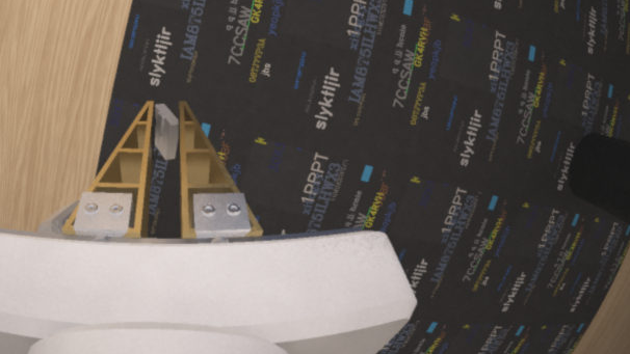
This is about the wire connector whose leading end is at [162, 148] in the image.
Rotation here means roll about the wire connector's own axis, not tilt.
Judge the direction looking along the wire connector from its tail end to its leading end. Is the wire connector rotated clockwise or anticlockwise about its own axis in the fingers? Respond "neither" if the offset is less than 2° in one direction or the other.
Anticlockwise

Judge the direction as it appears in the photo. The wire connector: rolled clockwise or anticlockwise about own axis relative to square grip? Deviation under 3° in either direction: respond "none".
Anticlockwise

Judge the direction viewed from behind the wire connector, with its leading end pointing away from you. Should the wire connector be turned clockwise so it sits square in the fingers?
Yes
